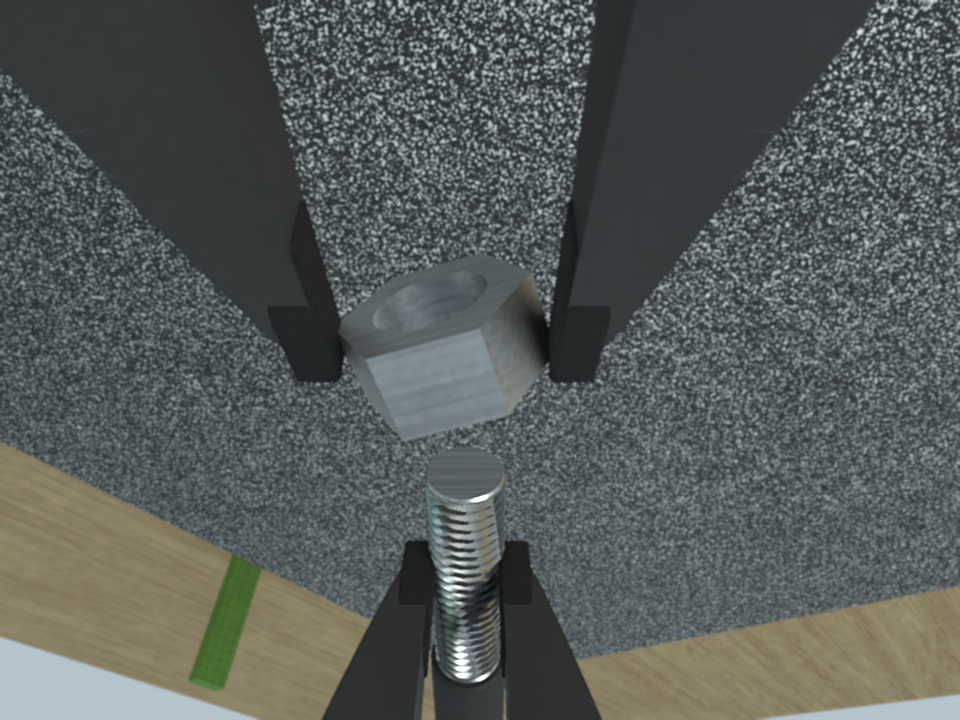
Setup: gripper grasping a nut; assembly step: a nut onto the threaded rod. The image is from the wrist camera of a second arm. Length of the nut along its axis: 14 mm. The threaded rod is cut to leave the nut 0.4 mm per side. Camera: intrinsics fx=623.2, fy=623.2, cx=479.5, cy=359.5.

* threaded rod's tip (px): [465, 471]
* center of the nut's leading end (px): [459, 378]
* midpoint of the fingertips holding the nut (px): [446, 360]
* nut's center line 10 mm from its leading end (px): [438, 321]
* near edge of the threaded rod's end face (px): [465, 499]
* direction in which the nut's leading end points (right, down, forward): [0.29, 0.82, 0.48]
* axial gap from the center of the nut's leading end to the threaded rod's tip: 29 mm
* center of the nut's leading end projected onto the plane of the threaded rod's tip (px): [462, 513]
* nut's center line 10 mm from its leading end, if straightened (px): [458, 320]
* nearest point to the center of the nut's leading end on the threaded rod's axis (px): [462, 342]

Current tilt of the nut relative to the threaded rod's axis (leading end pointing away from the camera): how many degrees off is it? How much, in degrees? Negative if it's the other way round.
-3

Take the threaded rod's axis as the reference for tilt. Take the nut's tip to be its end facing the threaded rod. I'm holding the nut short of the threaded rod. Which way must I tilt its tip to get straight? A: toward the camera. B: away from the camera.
B

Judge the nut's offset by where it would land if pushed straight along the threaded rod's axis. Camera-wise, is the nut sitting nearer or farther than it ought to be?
nearer

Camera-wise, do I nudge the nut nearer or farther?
farther

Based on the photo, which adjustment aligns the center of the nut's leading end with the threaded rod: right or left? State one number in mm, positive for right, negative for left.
1

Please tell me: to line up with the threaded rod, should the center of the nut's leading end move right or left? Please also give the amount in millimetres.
right, 1 mm

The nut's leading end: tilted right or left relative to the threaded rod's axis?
right

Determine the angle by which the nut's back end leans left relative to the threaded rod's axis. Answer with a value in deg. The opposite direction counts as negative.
17
